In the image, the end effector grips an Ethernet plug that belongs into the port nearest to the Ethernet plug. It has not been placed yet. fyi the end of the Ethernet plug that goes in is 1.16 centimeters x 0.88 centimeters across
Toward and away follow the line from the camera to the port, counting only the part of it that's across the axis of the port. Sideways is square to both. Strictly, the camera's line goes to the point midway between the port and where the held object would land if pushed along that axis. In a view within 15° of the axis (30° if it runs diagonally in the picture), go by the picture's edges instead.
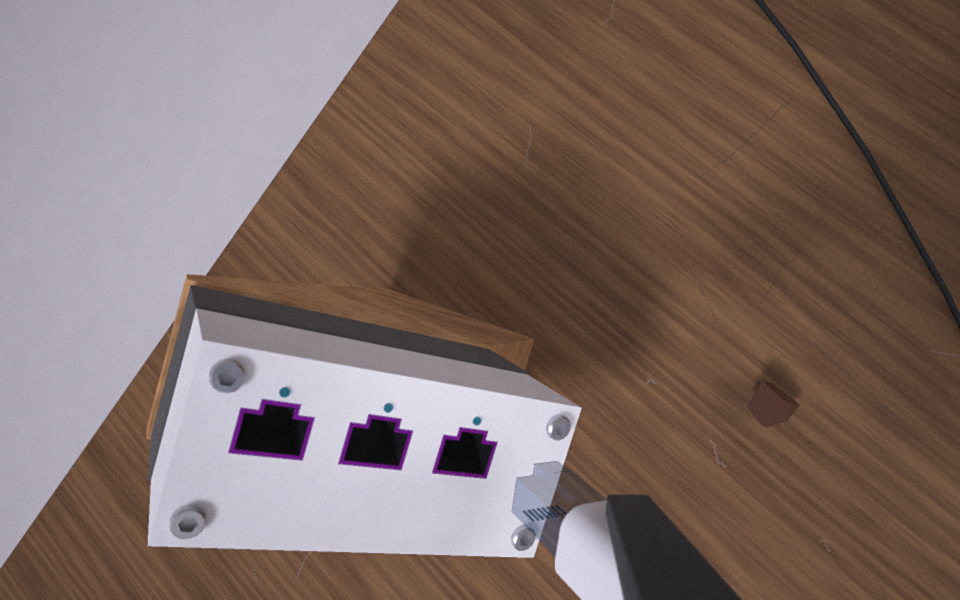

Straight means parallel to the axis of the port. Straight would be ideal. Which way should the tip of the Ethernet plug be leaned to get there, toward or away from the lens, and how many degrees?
Away from the lens, 2.3°
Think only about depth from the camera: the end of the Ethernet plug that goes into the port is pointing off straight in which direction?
Toward the camera
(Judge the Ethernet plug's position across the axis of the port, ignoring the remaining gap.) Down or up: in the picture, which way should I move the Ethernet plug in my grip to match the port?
down
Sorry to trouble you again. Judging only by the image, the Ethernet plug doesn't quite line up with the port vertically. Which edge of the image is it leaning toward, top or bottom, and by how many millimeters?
Top, 5.6 mm
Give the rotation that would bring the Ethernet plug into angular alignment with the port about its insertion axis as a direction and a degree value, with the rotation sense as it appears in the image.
clockwise 11.6 deg
